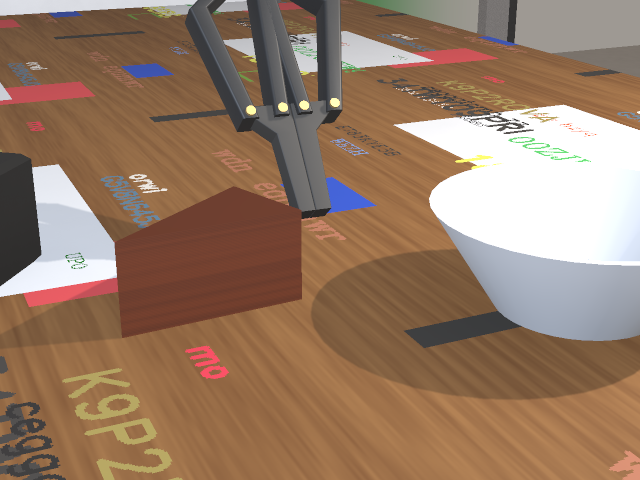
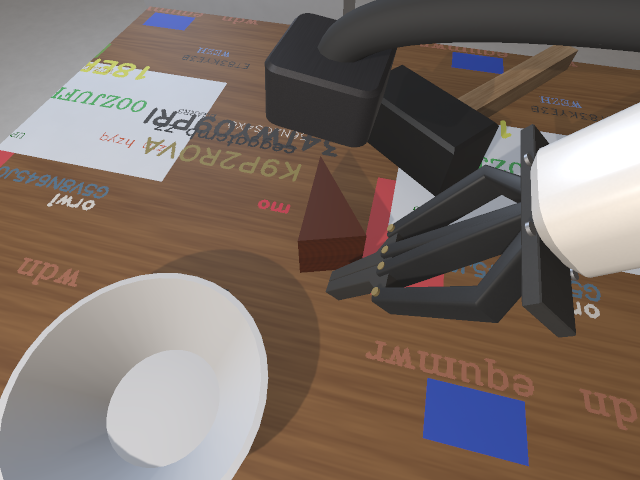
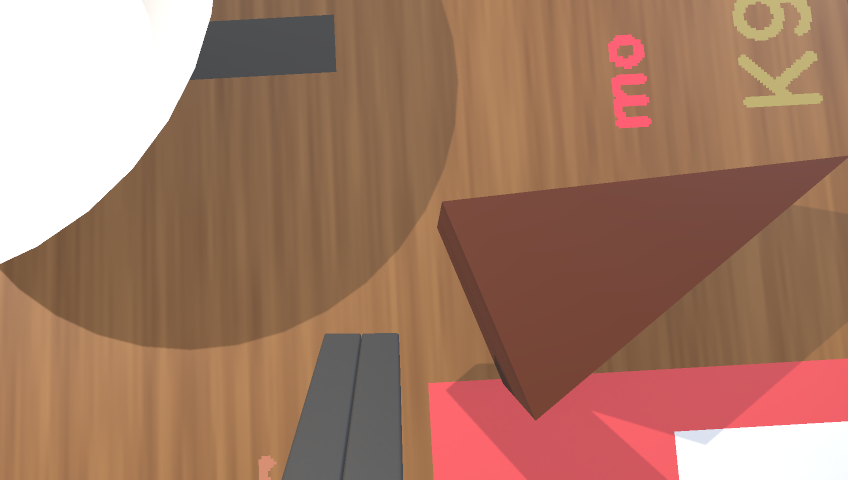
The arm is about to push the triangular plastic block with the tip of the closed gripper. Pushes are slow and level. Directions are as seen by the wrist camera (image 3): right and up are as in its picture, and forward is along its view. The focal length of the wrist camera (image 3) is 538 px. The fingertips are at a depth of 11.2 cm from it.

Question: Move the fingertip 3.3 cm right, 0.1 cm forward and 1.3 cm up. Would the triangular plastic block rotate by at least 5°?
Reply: No
